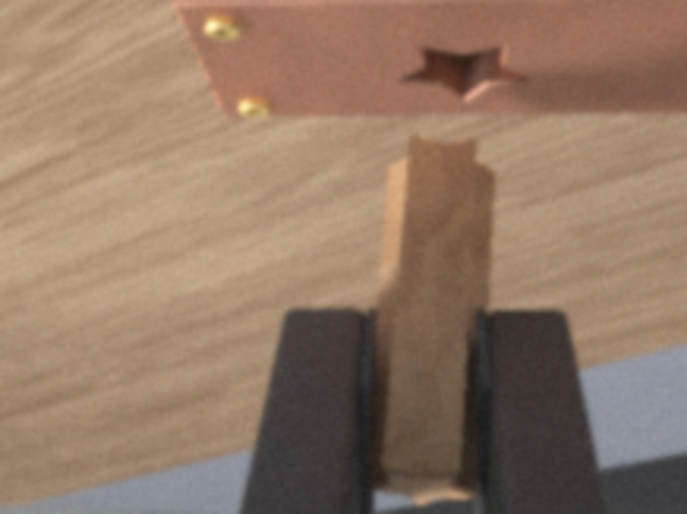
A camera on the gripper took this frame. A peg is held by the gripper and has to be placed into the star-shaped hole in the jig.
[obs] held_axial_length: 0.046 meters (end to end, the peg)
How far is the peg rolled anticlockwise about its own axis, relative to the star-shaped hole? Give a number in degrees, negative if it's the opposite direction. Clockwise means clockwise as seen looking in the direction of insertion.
-3

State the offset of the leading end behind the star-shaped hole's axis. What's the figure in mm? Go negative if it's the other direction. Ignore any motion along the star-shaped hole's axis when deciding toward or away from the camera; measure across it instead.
4.8

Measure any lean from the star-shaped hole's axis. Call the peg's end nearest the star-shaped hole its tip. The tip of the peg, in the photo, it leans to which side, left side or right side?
right

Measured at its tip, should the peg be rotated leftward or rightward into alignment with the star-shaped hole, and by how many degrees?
Leftward, 3°

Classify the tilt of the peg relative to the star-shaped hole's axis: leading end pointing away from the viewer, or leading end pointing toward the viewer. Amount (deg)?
8° away

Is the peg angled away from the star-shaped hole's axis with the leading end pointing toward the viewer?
No

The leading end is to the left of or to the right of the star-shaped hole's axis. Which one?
Left

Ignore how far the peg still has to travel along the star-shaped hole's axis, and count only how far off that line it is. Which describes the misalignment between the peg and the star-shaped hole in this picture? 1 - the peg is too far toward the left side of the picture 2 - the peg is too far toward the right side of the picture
1
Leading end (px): (442, 156)
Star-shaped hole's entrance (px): (463, 71)
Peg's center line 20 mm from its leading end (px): (433, 290)
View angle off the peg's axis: 60°
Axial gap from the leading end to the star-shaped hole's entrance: 10.5 mm
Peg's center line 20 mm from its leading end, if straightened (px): (442, 298)
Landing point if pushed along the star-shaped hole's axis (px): (443, 86)
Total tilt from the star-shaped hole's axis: 9°
